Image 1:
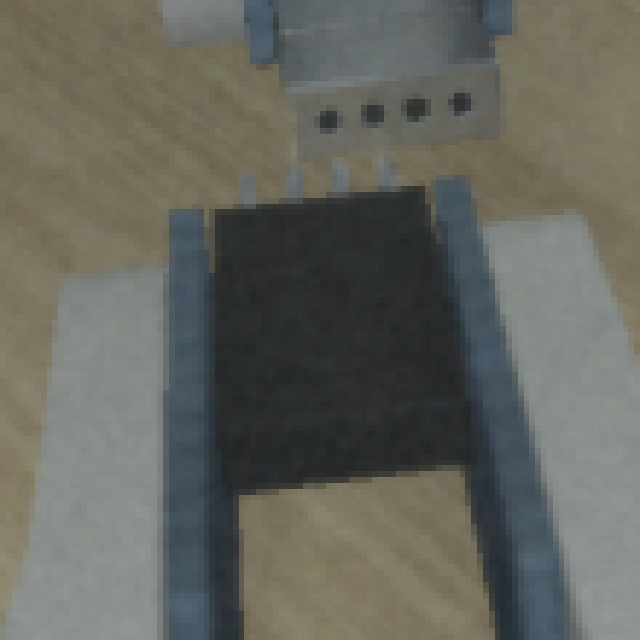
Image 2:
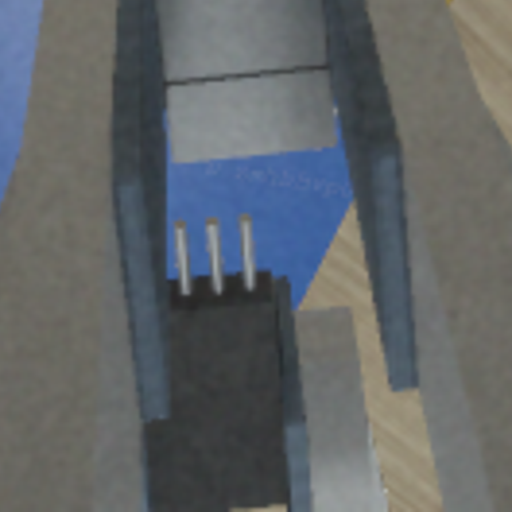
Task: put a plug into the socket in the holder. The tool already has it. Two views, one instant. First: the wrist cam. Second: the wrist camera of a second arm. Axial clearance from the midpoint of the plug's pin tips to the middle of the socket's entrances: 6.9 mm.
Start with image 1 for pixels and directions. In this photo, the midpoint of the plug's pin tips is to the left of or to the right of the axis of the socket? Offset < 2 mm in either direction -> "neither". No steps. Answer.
Left

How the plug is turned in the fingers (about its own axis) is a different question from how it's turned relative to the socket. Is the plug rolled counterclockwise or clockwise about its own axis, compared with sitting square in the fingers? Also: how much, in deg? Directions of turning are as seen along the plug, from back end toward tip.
0.0°

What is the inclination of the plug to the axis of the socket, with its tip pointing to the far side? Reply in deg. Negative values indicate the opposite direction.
1.9

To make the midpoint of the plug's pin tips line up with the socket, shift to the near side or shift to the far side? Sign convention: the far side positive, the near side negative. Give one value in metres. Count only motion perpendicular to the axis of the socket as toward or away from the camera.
0.001

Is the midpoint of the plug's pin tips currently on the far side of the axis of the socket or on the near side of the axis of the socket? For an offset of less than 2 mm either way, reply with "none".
none

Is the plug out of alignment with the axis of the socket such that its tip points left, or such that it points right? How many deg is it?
Right, 0.9°

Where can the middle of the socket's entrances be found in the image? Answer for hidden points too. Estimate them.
(395, 113)

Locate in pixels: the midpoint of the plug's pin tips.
(315, 171)

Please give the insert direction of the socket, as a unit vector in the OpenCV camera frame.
[-0.09, -0.27, 0.96]

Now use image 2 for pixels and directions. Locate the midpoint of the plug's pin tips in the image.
(195, 222)

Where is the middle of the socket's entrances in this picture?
(253, 137)

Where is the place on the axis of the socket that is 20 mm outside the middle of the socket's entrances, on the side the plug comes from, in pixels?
(273, 339)

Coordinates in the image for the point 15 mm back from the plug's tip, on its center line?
(210, 376)

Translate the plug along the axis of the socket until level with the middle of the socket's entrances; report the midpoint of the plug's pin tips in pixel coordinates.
(187, 150)

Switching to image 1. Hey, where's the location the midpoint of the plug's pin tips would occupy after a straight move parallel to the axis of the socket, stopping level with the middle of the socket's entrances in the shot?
(306, 115)

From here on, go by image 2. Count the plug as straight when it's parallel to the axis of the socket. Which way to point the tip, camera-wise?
Toward the camera.

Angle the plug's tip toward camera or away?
toward

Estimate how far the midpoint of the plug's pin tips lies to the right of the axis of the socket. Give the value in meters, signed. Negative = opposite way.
-0.005

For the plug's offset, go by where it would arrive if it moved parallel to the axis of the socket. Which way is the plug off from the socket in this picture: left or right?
left
